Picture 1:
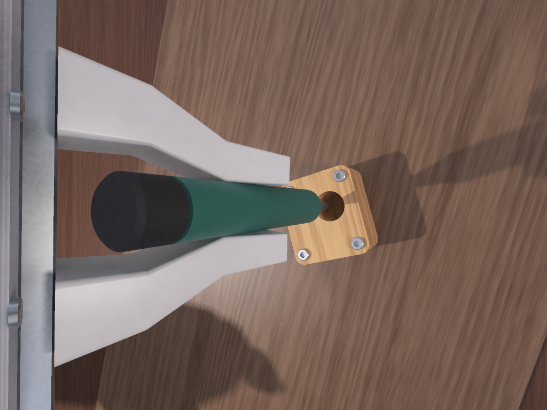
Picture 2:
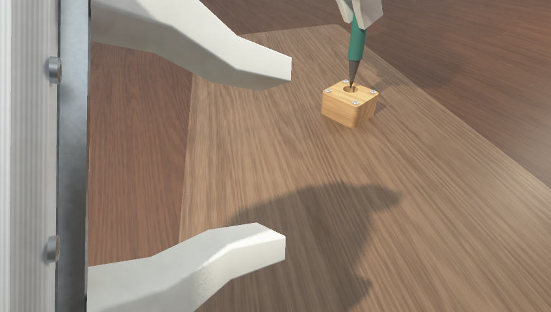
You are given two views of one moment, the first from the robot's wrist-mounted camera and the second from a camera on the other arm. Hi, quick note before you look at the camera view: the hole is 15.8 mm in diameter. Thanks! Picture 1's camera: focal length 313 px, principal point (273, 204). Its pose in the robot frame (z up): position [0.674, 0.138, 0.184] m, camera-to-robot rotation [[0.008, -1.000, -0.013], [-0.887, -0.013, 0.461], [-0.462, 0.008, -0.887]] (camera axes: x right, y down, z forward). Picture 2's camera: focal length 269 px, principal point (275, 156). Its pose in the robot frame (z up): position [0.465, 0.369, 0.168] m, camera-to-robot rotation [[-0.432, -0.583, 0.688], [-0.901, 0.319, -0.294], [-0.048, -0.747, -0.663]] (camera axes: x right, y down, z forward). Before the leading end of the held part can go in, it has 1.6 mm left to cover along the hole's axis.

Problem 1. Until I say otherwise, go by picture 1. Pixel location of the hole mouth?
(329, 206)
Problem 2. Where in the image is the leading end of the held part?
(328, 205)
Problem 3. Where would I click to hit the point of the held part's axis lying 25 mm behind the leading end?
(311, 206)
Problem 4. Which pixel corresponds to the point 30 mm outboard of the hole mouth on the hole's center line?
(308, 207)
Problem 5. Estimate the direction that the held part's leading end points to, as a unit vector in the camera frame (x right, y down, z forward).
[0.46, -0.01, 0.89]
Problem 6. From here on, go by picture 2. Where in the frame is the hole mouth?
(350, 89)
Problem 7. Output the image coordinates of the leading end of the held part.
(350, 87)
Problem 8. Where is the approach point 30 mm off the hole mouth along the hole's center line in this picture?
(354, 61)
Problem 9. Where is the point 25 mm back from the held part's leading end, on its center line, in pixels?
(353, 65)
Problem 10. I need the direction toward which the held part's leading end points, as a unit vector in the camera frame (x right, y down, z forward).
[0.05, 0.75, 0.66]
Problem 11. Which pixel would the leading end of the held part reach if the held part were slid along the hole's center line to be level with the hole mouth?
(350, 89)
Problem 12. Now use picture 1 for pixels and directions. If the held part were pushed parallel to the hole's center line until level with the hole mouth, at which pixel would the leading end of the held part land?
(329, 205)
